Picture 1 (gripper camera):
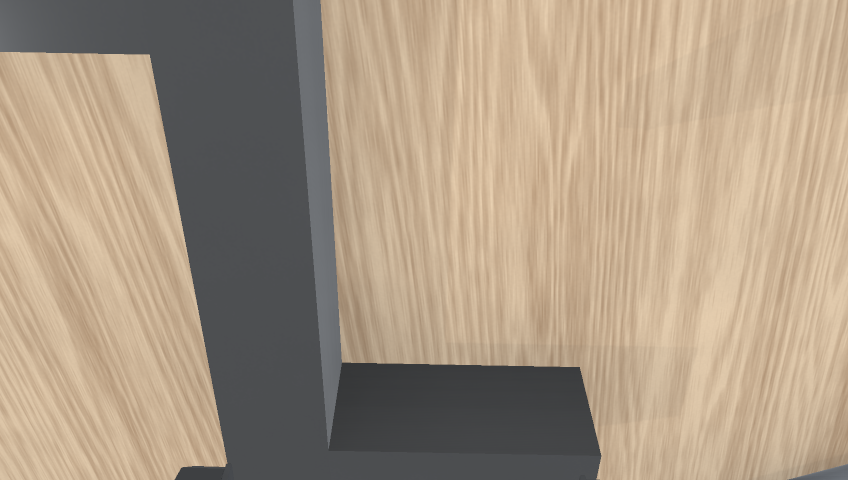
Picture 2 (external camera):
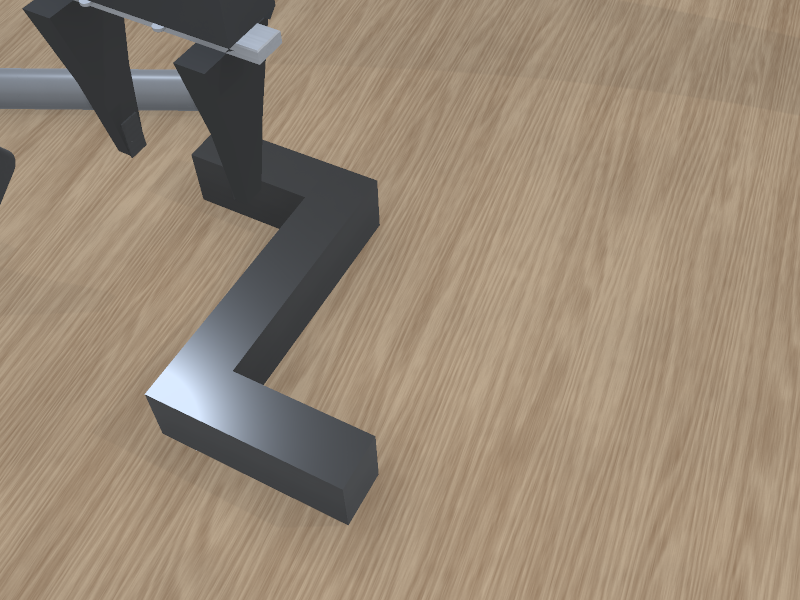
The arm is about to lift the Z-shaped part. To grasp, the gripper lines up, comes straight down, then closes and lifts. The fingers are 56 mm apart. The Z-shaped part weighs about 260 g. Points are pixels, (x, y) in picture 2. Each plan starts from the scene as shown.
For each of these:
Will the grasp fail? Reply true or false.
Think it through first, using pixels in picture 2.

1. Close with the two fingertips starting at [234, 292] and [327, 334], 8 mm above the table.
Way in: clear.
The fingers overlap it by 26 mm from their tips.
Width at the pads: 27 mm
Once gripped, the pads press on it head-on.
Weight: about 260 g
Center of mass: [276, 299], 1 mm horizontally from the middle of where it's gripped
The pads can hold that.
Answer: false

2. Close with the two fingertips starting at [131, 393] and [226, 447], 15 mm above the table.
Way in: a finger hits the Z-shaped part at [226, 417].
Answer: true

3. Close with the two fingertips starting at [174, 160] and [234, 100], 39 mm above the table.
Way in: clear.
Between the pads: nothing. They close 5 mm short of it.
Answer: true
